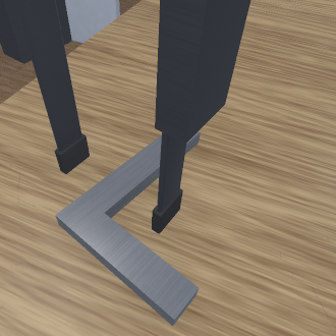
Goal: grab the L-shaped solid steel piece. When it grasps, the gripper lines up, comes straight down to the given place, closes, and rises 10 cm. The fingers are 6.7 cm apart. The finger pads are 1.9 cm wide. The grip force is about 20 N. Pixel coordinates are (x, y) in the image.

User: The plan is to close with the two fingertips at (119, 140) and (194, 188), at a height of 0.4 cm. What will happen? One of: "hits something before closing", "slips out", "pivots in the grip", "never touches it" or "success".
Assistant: success
